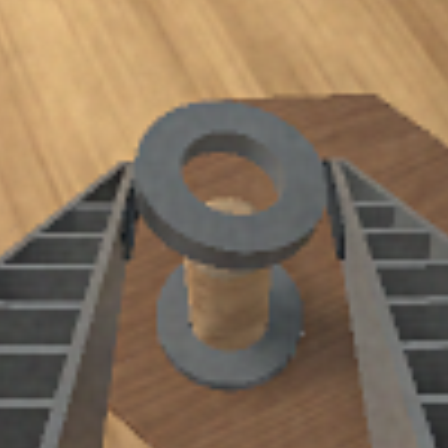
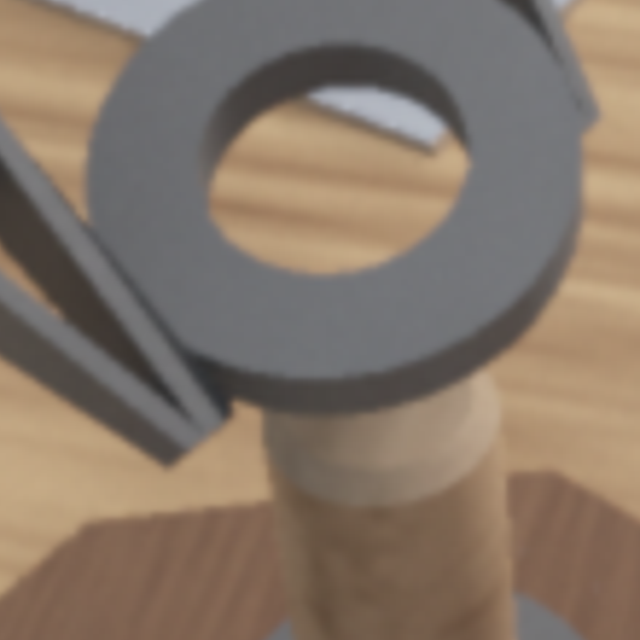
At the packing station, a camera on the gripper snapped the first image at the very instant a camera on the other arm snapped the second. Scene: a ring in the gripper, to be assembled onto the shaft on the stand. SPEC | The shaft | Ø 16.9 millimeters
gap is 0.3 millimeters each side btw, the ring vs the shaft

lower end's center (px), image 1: (226, 192)
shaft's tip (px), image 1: (227, 233)
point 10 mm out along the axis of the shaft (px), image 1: (226, 207)
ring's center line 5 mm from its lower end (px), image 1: (232, 173)
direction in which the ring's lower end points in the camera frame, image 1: [-0.23, 0.63, 0.74]
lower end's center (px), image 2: (341, 198)
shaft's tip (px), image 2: (378, 396)
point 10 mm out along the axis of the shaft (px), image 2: (366, 293)
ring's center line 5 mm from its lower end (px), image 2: (333, 157)
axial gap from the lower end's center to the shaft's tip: 18.0 mm
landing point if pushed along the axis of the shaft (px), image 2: (363, 388)
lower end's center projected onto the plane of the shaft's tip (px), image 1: (228, 240)
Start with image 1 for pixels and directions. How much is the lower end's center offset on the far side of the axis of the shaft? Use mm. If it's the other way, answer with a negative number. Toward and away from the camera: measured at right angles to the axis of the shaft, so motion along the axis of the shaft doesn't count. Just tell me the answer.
-1.3
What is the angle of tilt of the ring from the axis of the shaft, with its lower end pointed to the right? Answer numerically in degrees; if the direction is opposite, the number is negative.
-12.1
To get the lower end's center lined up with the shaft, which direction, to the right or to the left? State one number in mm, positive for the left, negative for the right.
+0.1
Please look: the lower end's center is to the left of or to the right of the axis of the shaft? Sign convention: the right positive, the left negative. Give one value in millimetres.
+0.1
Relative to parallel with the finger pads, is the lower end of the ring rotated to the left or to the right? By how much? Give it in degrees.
Can't tell exactly from this view: probably between 22.0° left and 11.0° right. A closer look or another angle would help.
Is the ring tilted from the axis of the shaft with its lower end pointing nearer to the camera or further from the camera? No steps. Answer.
nearer
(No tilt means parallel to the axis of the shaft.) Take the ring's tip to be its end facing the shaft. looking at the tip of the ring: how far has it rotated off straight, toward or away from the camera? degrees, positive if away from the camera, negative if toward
-10.2°
